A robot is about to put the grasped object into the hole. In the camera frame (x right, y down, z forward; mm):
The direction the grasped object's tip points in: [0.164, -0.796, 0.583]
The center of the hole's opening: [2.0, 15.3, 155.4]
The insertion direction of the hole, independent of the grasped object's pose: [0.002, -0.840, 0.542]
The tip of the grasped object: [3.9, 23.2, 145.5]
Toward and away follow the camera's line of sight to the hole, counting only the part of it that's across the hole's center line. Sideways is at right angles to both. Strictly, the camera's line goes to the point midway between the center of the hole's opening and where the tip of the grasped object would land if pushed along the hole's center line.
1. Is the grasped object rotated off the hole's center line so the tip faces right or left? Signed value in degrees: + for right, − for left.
9
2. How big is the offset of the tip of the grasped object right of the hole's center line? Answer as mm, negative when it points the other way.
2
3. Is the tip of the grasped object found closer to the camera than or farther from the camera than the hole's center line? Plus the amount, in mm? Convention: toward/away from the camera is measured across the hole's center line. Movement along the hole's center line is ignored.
4 mm closer
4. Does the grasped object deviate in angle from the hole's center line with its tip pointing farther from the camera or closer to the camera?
farther
